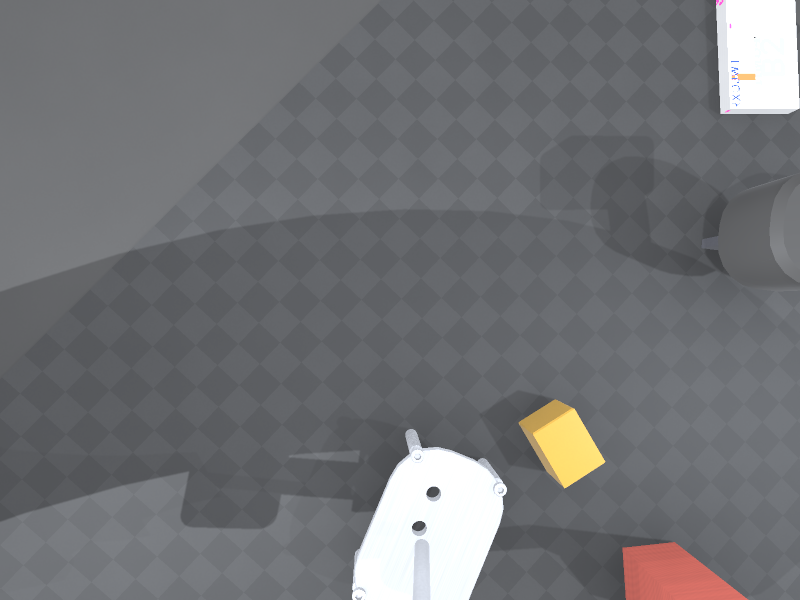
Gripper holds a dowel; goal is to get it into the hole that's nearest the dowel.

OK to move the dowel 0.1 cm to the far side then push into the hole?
No. That move goes the wrong way. Swing the dowel's tail end 8 deg right, pivoting on its tip. Move the dowel 0.1 cm to the near side. Then guide it straight in.
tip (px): [422, 545]
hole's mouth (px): [419, 528]
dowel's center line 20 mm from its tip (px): [421, 591]
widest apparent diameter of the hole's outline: 15 px
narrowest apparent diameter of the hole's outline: 15 px
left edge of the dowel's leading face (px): [414, 546]
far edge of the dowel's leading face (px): [423, 552]
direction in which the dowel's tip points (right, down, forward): [0.07, -0.01, 1.00]
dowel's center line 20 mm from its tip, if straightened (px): [431, 590]
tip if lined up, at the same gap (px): [422, 541]
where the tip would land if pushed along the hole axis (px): [419, 532]
